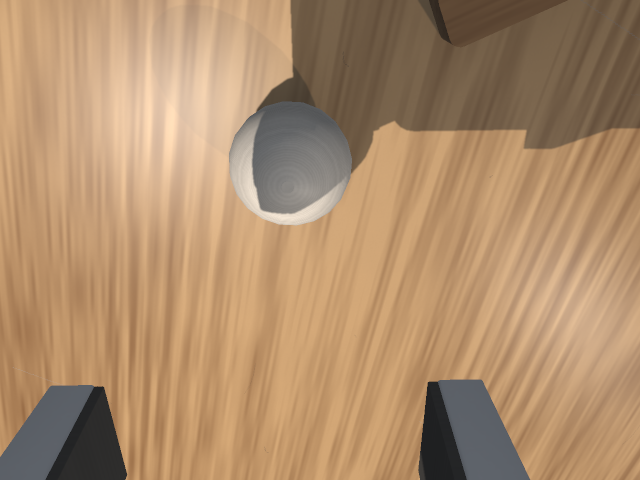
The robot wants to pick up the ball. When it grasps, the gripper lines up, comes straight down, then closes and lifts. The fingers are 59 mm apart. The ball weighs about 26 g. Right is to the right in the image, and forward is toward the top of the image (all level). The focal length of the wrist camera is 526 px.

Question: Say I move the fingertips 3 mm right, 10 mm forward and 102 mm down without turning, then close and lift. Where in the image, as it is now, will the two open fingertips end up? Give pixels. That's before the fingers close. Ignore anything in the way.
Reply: (215, 186) and (380, 183)

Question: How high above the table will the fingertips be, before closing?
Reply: 25 mm

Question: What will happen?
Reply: It's held firmly, and lifts cleanly.
